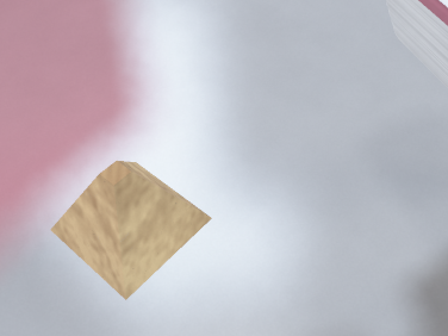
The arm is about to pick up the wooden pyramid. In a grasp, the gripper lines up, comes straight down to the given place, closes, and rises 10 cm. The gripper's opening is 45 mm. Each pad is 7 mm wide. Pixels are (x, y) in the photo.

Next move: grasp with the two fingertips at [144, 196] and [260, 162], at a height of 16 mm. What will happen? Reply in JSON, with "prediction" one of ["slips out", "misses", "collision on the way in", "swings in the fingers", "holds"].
{"prediction": "collision on the way in"}
